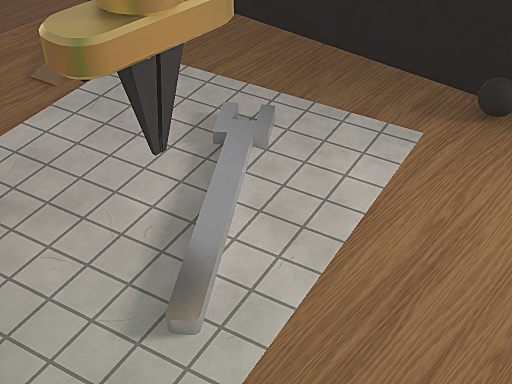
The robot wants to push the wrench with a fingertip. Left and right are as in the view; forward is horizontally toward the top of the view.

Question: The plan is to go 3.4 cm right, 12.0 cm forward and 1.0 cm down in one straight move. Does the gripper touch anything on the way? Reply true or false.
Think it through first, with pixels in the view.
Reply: Path of the gripper's tip: (159, 152) to (209, 90)
Height above the table: 5.6 cm to 4.5 cm
Nothing is in the way.
Answer: false
